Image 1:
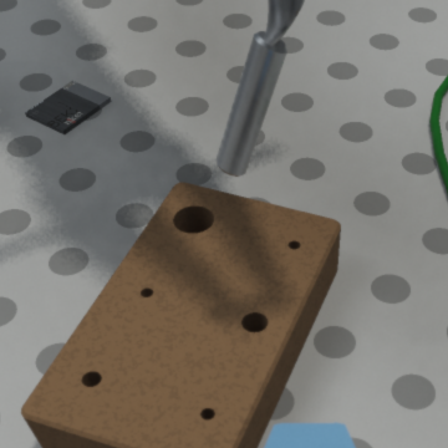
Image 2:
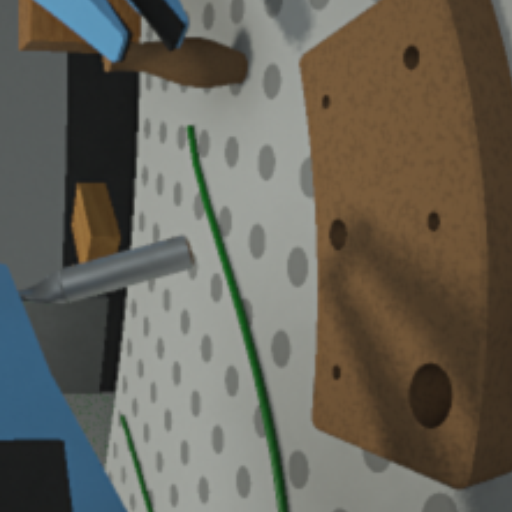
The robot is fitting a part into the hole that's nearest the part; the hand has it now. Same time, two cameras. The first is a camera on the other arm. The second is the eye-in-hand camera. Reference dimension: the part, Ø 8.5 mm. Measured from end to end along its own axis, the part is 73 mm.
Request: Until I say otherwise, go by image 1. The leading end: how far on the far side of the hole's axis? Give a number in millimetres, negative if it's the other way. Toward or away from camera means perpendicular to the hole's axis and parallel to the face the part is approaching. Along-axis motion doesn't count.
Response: 8.2

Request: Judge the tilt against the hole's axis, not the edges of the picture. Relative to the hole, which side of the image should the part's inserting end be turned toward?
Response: Right

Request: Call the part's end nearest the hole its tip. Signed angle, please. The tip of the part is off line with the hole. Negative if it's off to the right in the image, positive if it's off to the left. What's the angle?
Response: 22.1°

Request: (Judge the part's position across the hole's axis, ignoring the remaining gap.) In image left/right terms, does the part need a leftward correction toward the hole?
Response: No

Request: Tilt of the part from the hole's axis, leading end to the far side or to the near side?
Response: Near side

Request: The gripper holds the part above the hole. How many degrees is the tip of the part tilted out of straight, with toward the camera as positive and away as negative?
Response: +6.6°
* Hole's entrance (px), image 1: [254, 322]
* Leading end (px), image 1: [230, 168]
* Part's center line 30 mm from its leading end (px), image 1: [267, 52]
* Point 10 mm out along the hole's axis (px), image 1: [253, 300]
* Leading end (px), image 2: [190, 250]
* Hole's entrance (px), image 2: [337, 234]
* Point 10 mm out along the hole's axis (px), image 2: [311, 233]
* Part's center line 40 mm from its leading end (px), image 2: [35, 293]
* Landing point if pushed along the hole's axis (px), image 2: [352, 254]
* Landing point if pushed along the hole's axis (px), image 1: [242, 304]

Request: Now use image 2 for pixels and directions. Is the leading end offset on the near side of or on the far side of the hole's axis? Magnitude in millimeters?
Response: Near side, 7.2 mm

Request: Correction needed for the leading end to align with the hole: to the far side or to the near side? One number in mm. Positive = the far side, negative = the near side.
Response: 7.2
